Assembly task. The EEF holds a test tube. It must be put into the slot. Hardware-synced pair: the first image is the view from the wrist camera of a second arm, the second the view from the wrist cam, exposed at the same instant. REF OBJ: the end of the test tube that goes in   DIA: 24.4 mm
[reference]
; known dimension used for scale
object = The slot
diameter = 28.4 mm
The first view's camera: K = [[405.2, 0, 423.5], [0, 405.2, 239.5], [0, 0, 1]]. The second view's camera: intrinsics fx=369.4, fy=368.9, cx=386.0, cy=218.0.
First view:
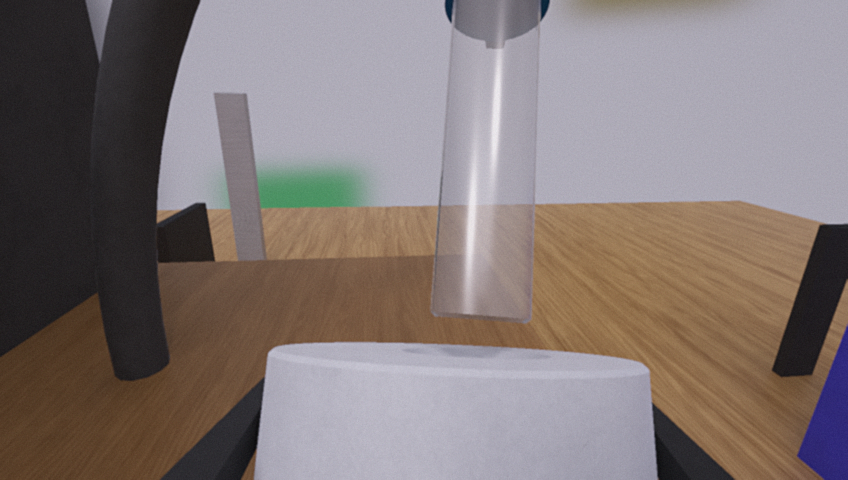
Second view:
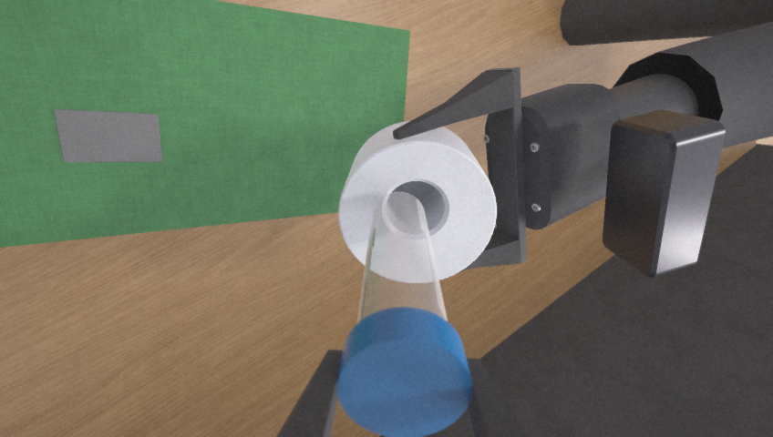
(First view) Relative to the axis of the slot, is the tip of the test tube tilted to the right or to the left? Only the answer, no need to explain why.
Left
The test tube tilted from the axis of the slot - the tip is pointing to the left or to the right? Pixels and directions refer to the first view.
Left
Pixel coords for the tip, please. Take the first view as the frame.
(479, 319)
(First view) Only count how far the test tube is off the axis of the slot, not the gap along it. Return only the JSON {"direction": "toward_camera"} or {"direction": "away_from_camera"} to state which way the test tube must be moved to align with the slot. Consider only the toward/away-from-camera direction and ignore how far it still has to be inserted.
{"direction": "toward_camera"}
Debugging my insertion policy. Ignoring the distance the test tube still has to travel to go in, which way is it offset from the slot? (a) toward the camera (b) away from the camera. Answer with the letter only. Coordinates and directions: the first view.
b
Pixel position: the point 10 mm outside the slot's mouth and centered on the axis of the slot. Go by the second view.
(416, 219)
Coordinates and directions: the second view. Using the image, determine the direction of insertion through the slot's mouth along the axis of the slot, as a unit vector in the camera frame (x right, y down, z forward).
[0.03, -0.44, 0.90]
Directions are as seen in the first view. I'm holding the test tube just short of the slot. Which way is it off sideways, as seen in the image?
Right.
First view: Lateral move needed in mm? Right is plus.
-1 mm
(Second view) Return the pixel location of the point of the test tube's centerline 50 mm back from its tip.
(400, 274)
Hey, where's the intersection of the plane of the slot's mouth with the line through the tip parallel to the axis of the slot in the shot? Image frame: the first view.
(479, 350)
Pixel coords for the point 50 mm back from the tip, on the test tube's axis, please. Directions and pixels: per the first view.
(489, 129)
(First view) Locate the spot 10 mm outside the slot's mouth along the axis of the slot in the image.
(475, 306)
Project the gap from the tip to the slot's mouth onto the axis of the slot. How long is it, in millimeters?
7 mm
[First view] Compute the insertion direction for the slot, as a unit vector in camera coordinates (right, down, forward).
[-0.04, 0.98, -0.21]
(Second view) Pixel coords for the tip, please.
(398, 215)
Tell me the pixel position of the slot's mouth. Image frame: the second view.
(415, 210)
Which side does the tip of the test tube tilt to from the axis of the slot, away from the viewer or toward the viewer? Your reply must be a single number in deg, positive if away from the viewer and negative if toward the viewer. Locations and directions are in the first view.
1.1
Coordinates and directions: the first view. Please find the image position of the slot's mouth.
(474, 352)
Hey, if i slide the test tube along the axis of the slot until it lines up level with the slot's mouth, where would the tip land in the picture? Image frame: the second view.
(398, 209)
